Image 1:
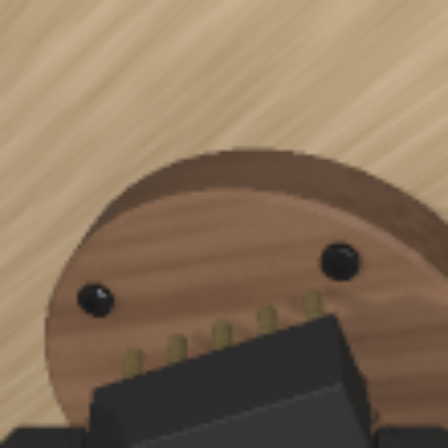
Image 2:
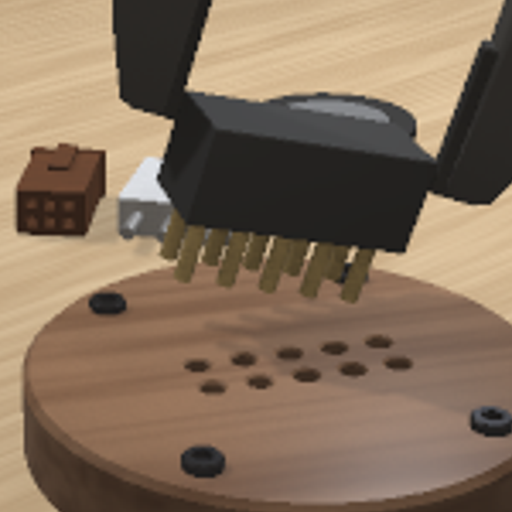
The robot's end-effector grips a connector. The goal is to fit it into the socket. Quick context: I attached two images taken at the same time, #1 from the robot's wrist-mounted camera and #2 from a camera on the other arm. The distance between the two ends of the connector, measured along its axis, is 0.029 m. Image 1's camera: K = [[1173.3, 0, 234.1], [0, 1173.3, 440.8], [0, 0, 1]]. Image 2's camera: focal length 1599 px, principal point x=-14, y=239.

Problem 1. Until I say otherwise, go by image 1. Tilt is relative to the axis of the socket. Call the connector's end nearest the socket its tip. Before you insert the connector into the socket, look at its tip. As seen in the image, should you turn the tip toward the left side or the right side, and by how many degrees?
The right side, 15 degrees

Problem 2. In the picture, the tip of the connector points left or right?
left

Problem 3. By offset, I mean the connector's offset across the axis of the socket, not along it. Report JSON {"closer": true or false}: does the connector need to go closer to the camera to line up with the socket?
{"closer": false}

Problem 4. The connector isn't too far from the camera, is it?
No, it isn't.

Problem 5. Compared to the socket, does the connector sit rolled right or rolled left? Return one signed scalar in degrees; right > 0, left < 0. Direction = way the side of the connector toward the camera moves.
-1

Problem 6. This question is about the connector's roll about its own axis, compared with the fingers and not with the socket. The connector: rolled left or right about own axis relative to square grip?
left

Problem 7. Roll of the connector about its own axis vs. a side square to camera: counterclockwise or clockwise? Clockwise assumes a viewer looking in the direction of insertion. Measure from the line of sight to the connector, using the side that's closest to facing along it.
counterclockwise

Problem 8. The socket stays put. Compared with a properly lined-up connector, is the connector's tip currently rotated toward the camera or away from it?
The tip is rotated 6° away from the camera.

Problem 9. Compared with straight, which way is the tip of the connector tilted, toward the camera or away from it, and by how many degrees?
Away from the camera, 6°

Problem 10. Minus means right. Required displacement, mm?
-11.9 mm

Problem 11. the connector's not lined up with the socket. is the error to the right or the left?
to the left

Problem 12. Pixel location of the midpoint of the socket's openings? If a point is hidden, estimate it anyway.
x=277, y=408

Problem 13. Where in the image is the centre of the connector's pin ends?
x=230, y=344

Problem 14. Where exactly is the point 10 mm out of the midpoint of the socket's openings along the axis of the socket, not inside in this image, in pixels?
x=263, y=444

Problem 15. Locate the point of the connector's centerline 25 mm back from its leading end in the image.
x=230, y=444

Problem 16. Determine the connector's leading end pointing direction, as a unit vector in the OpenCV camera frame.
[0.00, -0.67, 0.74]

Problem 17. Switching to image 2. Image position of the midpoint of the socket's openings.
x=297, y=363

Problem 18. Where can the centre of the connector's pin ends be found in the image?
x=258, y=277

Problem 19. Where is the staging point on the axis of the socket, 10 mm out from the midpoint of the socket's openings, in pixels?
x=299, y=309

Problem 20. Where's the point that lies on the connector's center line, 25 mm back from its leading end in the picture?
x=303, y=149

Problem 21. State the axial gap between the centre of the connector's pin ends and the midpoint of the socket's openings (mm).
6.9 mm

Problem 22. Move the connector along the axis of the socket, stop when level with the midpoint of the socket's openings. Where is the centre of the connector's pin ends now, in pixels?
x=257, y=313

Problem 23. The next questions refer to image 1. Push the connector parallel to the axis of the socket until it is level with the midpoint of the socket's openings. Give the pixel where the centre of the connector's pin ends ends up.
x=241, y=320
